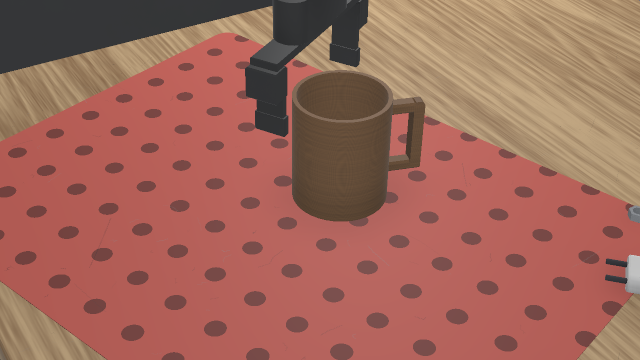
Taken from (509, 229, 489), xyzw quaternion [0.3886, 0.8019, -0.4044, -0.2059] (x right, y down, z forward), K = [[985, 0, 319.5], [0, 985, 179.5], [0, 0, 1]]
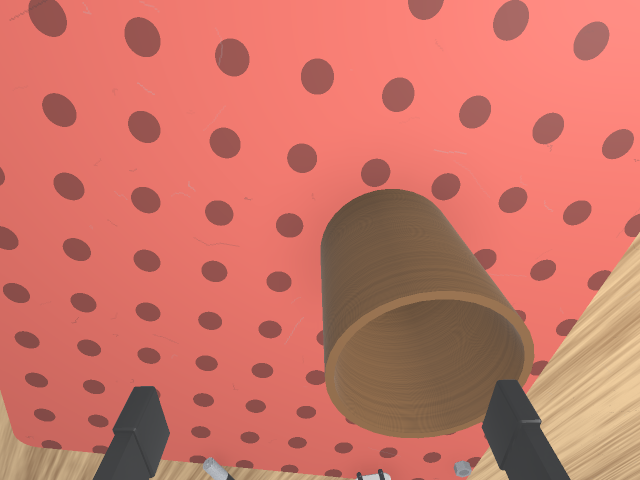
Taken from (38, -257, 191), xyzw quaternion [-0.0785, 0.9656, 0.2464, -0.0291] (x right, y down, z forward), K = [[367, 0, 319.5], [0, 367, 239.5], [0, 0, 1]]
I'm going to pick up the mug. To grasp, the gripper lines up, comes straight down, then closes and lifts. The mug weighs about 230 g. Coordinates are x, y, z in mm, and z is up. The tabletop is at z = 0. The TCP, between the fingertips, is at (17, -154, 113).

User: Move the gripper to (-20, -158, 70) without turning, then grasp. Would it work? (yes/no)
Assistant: yes

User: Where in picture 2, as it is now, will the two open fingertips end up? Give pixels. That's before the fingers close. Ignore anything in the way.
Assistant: (288, 324) and (532, 320)

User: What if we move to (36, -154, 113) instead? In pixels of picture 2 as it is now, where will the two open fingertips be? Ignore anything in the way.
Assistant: (101, 404) and (431, 398)

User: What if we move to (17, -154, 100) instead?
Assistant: (175, 377) and (472, 372)

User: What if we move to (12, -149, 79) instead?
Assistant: (206, 346) and (461, 342)

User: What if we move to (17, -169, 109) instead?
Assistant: (166, 369) and (500, 363)
